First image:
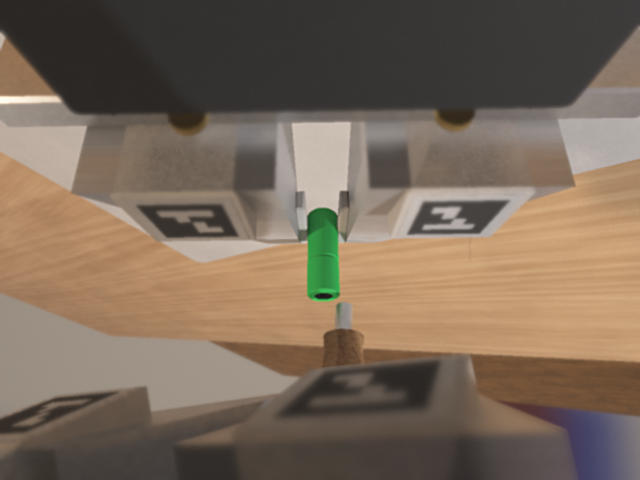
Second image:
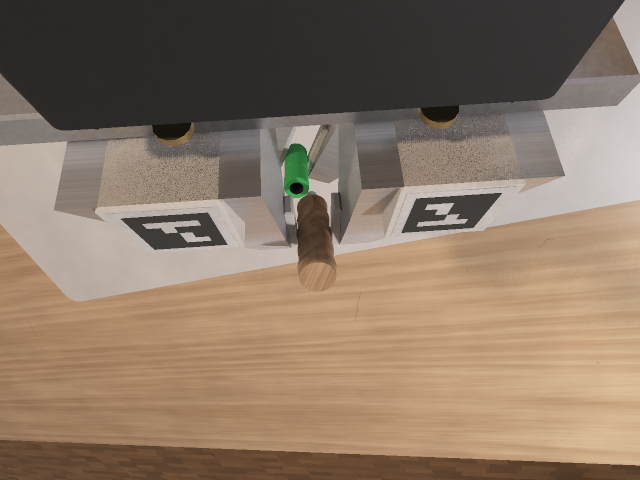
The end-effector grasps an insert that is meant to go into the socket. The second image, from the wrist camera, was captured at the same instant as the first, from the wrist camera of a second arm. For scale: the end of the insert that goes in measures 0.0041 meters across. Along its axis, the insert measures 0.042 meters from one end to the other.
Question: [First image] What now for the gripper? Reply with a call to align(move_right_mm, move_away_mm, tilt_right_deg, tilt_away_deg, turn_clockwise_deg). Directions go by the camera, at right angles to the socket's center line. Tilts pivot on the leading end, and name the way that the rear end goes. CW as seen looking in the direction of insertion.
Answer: align(-4.9, 0.1, 3, 8, 0)
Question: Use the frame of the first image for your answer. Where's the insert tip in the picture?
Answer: [343, 306]
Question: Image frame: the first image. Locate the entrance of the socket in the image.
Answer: [323, 296]
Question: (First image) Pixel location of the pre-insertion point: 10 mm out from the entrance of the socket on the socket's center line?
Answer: [324, 336]
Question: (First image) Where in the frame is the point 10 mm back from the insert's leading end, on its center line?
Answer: [343, 345]
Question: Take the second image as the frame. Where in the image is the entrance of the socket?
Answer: [296, 188]
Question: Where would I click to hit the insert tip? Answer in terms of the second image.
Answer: [311, 196]
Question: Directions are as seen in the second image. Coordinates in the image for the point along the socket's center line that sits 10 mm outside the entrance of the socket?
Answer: [296, 206]
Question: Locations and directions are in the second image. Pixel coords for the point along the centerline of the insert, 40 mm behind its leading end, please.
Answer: [317, 271]
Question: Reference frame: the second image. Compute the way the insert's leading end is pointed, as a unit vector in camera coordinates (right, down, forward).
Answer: [-0.05, -0.53, 0.84]
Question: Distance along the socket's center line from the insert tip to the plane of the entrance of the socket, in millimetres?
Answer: 2.6 mm
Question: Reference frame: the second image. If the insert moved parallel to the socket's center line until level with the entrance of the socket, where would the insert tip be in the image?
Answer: [311, 191]
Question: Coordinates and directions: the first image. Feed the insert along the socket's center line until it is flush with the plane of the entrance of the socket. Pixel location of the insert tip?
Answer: [343, 295]
